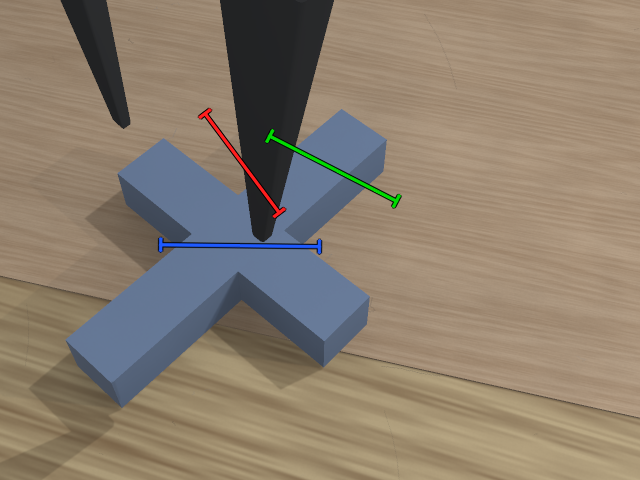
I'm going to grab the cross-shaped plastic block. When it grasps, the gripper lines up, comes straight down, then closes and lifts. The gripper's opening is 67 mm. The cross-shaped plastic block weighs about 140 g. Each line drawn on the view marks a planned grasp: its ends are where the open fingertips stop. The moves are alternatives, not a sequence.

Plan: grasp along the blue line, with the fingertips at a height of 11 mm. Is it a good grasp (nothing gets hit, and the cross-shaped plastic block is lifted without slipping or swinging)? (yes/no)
yes

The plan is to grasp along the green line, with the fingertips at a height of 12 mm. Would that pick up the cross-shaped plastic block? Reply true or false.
true
